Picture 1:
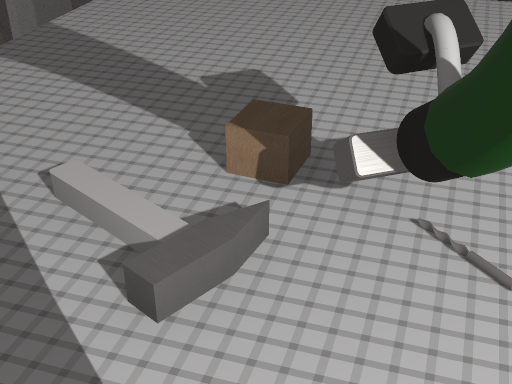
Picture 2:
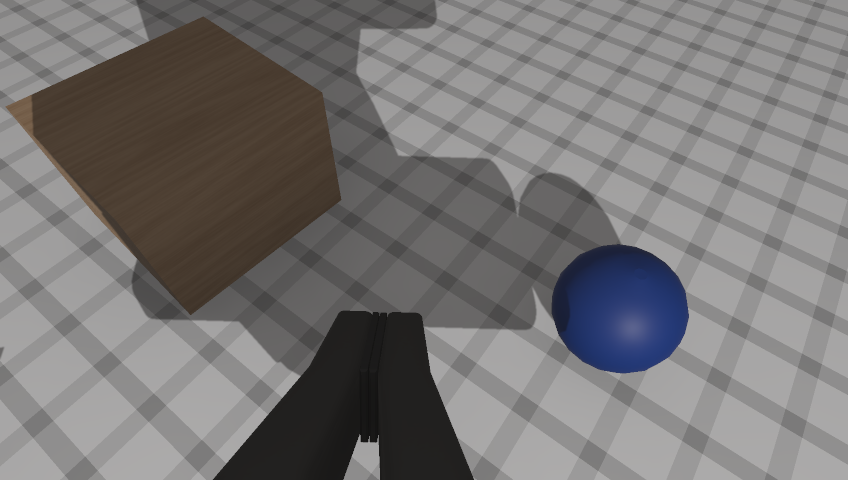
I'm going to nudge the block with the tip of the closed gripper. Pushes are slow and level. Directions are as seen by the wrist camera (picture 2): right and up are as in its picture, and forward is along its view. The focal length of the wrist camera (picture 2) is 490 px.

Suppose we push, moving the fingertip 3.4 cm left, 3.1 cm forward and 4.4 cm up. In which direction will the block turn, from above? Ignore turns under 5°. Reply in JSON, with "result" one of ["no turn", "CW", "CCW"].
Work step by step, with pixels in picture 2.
The push goes from [379, 343] to [281, 183].
In picture 2, it goes mostly up.
The center of mass is at [197, 159]. Projected to the push's height, it's at [209, 185].
The push's line passes right of the center of mass.
Pushing up, right of the center of mass, turns it counterclockwise.
Answer: {"result": "CCW"}

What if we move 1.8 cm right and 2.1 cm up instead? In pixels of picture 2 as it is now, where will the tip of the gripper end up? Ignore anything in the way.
[449, 260]

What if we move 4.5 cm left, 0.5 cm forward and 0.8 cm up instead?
[212, 310]
